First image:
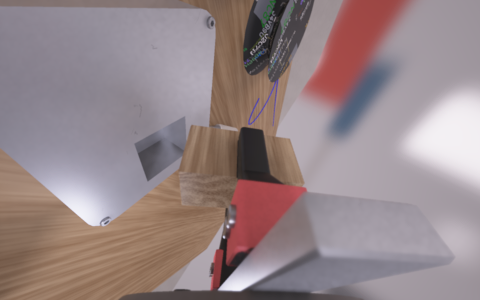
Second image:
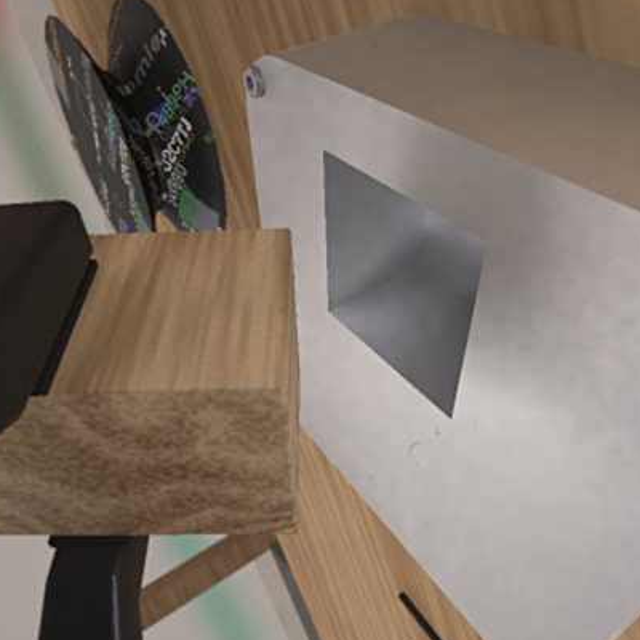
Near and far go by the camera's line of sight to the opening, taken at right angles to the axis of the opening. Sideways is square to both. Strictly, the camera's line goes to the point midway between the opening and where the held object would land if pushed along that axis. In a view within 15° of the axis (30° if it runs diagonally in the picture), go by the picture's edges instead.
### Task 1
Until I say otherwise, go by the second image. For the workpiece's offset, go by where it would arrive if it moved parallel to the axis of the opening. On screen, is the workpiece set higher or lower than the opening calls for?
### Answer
lower
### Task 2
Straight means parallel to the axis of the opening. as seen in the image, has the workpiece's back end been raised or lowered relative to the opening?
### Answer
it's been raised.
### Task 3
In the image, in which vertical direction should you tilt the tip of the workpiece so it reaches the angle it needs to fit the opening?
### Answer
Up
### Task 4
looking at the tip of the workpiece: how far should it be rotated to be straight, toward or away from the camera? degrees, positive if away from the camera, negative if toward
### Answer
+23°
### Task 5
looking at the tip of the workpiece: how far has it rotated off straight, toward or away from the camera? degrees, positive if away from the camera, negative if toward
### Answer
-23°
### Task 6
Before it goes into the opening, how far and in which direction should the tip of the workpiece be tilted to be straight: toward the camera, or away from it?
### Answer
23° away from the camera
